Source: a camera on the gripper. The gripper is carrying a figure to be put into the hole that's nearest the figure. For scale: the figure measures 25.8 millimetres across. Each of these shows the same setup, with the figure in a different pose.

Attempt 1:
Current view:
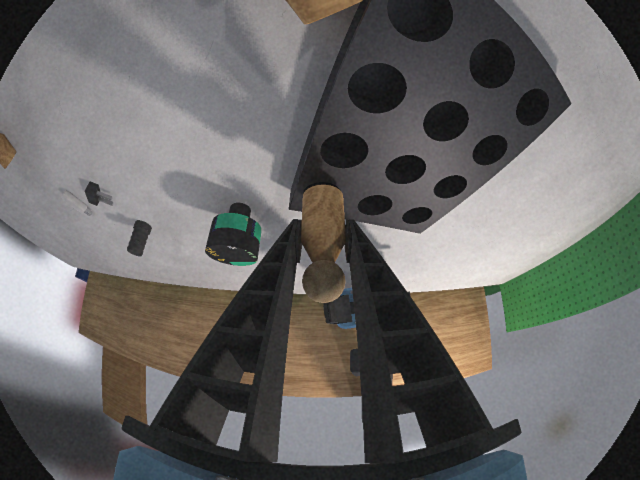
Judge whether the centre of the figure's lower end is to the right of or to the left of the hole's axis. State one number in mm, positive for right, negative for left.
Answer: 0.5

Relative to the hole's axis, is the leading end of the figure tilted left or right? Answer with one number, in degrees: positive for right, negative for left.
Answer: -0.7

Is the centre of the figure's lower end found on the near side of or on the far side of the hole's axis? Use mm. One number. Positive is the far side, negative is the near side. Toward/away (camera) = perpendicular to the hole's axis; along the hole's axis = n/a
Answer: -4.7

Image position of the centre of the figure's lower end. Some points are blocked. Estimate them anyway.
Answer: (322, 196)

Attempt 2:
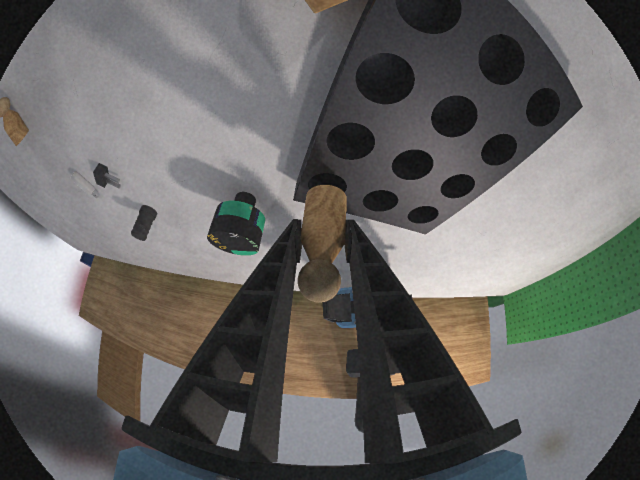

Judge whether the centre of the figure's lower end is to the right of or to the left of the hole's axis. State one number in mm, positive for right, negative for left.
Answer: 0.0

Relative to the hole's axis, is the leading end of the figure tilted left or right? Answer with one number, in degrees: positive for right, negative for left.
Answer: 0.1

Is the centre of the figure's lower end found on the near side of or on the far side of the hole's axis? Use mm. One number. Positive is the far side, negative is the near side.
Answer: 0.0

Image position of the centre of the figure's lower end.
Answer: (326, 197)

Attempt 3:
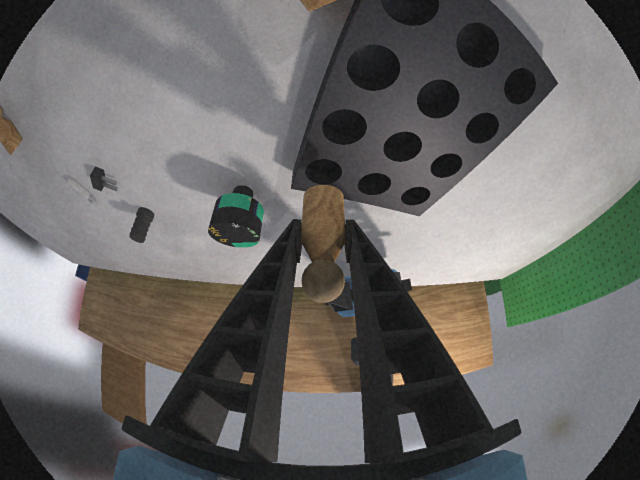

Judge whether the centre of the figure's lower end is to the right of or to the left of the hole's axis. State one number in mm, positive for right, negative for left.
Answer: 0.0

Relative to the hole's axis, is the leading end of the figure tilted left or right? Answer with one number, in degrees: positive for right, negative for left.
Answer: 0.0

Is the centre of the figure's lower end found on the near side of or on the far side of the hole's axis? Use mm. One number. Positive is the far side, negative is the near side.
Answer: 0.0

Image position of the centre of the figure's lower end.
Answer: (323, 197)
